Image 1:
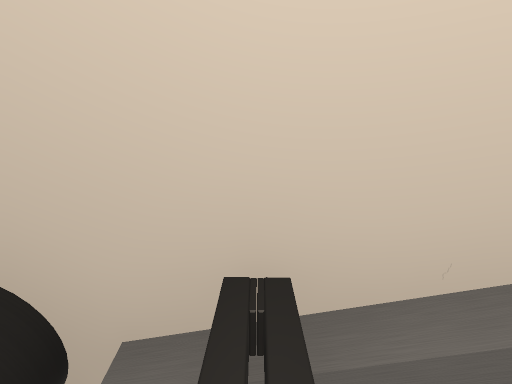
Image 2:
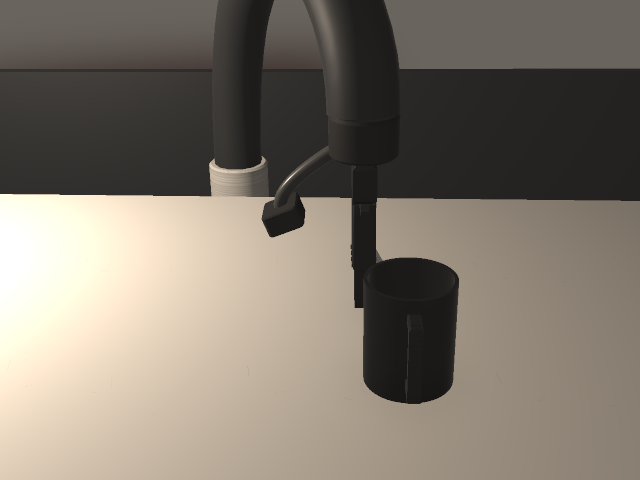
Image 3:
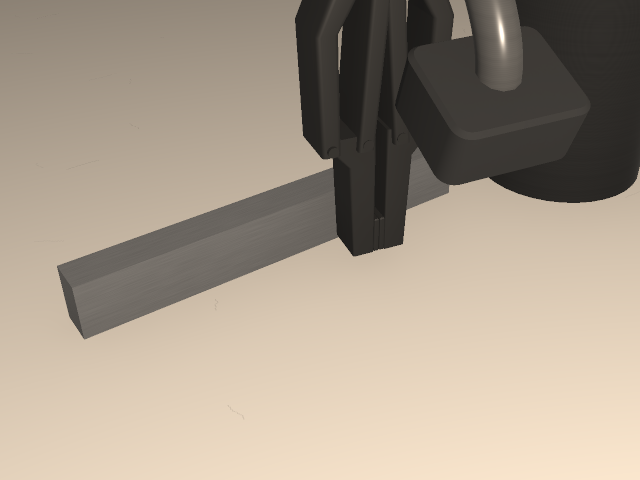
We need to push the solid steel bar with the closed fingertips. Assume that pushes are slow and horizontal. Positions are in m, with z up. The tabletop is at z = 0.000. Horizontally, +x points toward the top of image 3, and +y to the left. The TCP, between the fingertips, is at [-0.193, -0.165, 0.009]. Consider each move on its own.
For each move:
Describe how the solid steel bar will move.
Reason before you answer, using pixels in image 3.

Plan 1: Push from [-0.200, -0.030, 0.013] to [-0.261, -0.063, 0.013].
Center of mass: [275, 225]
Path: [64, 243] to [111, 336]
Looking along the push, its line passes 0.087 m right of the center of mass.
Pushing on the right turns it counterclockwise.
Answer: It slides, and turns counterclockwise by about 20° (seen from above).

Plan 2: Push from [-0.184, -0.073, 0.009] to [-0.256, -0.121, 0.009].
Center of mass: [275, 225]
Path: [167, 230] to [265, 334]
Looking along the push, its line passes 0.039 m right of the center of mass.
Pushing on the right turns it counterclockwise.
Answer: It slides, and turns counterclockwise by about 40° (seen from above).

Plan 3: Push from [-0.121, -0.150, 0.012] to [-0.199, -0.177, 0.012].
Center of mass: [275, 225]
Path: [334, 153] to [399, 241]
Looking along the push, its line passes 0.048 m left of the center of mass.
Pushing on the left turns it clockwise.
Answer: It slides, and turns clockwise by about 35° (seen from above).

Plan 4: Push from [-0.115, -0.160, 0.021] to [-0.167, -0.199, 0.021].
Center of mass: [275, 225]
Path: [353, 133] to [441, 184]
Looking along the push, its line passes 0.073 m left of the center of mass.
Pushing on the left turns it clockwise.
Answer: It slides, and turns clockwise by about 20° (seen from above).

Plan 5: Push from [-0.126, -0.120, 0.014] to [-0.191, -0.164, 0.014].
Center of mass: [275, 225]
Path: [275, 155] to [367, 227]
Looking along the push, its line passes 0.032 m left of the center of mass.
Pushing on the left turns it clockwise.
Answer: It slides, and turns clockwise by about 25° (seen from above).
